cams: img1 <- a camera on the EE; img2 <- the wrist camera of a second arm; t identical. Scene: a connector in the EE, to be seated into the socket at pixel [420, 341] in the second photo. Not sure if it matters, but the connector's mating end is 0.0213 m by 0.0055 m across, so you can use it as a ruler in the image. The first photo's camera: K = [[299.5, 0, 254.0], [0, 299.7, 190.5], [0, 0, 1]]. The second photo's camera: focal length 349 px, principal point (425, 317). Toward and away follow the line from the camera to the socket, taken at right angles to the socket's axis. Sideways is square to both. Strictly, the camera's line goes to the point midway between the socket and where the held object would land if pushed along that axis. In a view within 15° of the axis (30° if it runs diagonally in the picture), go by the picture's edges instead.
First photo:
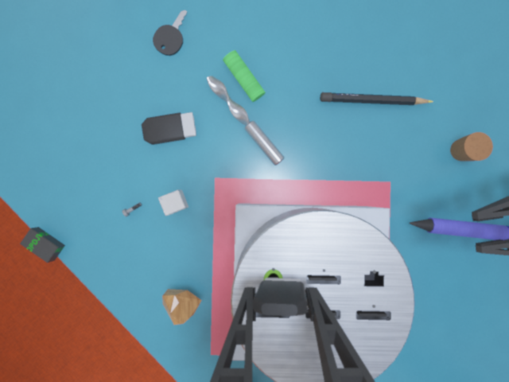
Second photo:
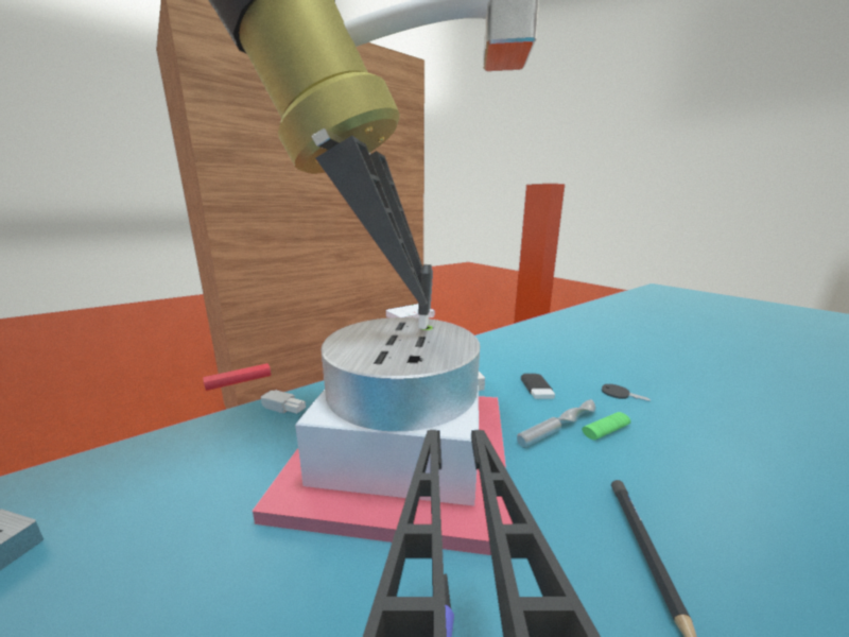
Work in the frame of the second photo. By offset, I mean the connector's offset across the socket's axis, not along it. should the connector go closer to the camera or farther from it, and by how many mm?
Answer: closer to the camera, 25.4 mm
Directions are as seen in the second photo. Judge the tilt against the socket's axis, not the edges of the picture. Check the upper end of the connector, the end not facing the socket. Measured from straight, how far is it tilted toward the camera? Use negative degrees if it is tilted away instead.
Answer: -6.9°
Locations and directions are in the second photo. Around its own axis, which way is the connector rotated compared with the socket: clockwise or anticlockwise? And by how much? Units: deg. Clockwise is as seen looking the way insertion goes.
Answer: 1.3° anticlockwise
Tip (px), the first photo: (282, 283)
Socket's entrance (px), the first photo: (323, 279)
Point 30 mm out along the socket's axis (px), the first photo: (337, 296)
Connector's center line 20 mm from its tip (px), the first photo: (281, 292)
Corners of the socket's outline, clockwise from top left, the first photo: (306, 274), (341, 275), (341, 284), (306, 284)
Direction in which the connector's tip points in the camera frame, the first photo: [0.12, 0.06, 0.99]
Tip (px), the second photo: (423, 326)
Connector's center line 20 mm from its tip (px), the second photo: (424, 300)
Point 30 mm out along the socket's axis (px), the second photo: (420, 301)
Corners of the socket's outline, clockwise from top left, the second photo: (418, 336), (426, 336), (422, 347), (414, 347)
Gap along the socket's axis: 3.3 mm
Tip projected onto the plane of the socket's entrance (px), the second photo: (423, 329)
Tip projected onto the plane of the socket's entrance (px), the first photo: (282, 281)
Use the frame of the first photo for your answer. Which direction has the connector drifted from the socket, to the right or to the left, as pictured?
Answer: It has drifted to the left.
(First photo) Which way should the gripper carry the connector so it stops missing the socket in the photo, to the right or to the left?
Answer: It should carry it to the right.
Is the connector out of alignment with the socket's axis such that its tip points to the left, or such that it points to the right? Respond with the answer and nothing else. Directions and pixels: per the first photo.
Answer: Right
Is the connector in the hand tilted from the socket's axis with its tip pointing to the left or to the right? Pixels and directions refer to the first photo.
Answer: Right
